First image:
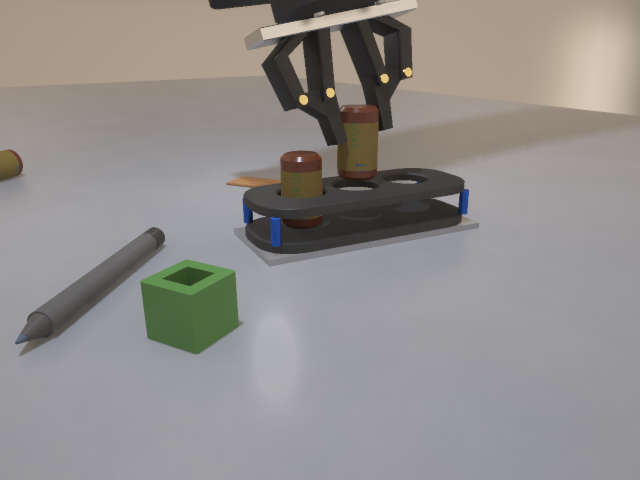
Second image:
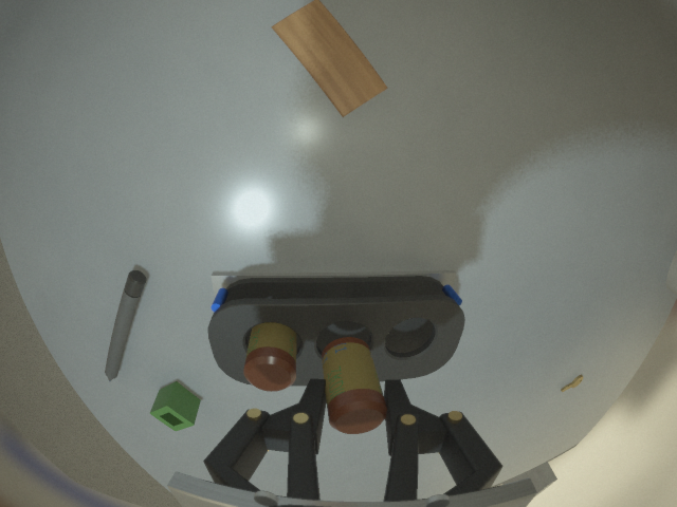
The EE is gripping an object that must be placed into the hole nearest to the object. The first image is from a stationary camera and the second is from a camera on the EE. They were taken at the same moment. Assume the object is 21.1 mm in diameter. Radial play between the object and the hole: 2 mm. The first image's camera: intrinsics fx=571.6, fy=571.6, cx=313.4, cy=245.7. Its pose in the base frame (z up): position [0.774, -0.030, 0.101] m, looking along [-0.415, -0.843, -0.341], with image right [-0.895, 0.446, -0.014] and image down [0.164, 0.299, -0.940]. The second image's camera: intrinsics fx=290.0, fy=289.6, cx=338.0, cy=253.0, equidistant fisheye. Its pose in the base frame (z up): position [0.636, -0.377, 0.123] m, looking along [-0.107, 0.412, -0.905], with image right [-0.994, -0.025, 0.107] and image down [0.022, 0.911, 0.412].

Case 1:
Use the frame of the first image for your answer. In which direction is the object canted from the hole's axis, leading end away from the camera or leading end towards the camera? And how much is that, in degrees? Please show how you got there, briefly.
If it were straight, the object would be seen about 77° from end-on
It's seen about 77° from end-on
Its rear end leans 77 - 77 = 0°
Answer: 0 degrees

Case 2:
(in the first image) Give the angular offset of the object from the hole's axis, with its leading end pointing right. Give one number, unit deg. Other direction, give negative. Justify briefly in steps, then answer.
Leading end at (356, 177)
30 mm back along its center line: (358, 120)
If it were straight, that would be at (357, 120)
The difference has a component of 0.5 px right
At about 1.95 px/mm, that's 0.5 / 1.95 = 0.3 mm
Its rear end leans asin(0.3 / 30) = 1° that way, so its leading end points left
Answer: -1
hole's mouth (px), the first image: (355, 184)
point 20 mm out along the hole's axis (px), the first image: (356, 146)
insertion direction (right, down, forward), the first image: [0.01, 0.94, 0.34]
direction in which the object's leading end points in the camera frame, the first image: [0.01, 0.94, 0.34]
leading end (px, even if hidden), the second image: (345, 352)
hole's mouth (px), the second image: (344, 344)
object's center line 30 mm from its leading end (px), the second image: (356, 406)
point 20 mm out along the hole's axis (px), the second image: (350, 377)
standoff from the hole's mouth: 3.9 mm
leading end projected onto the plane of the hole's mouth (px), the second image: (344, 346)
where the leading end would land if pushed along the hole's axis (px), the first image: (356, 184)
